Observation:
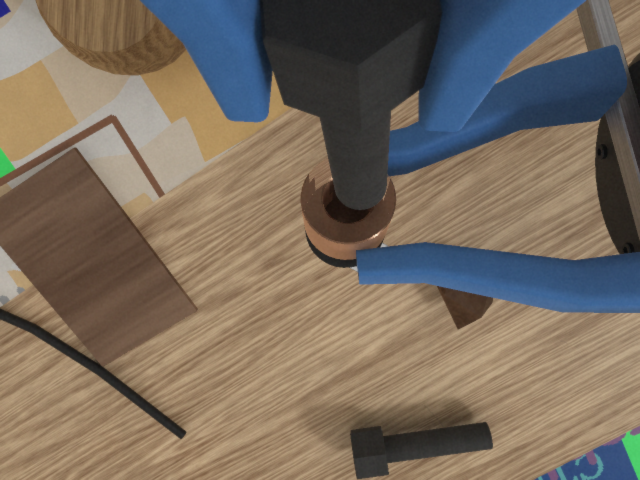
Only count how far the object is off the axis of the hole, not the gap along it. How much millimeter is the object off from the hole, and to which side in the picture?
2.7 mm to the right
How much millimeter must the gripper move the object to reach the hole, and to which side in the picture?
2.7 mm to the left
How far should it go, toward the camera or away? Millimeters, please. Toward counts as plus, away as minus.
+2.2 mm
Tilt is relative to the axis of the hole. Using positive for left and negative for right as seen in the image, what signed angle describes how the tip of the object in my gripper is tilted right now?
-5°
